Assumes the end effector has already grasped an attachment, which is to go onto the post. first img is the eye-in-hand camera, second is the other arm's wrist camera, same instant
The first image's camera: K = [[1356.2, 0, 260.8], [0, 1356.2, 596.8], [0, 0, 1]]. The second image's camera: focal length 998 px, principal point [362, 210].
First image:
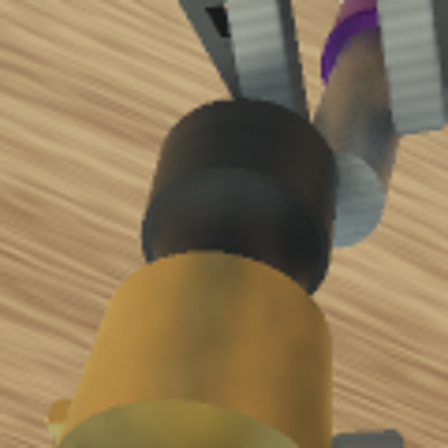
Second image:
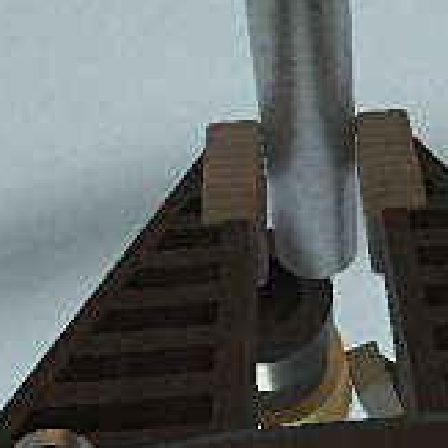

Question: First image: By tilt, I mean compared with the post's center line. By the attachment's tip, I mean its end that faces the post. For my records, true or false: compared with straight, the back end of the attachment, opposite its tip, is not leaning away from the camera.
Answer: False
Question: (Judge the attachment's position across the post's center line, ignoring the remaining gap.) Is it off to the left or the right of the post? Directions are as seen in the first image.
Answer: left
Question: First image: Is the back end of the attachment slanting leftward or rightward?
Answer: It slants rightward.
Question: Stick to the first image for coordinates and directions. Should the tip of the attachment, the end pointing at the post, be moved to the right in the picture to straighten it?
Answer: Yes
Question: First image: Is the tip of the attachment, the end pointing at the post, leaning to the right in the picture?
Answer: No
